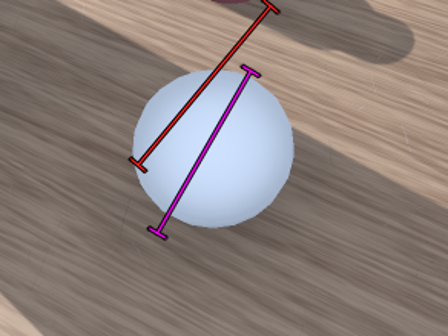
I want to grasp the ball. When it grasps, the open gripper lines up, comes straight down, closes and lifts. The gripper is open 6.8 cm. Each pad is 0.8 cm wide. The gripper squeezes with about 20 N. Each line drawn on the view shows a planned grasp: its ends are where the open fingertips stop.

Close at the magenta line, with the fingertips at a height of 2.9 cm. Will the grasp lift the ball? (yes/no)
yes
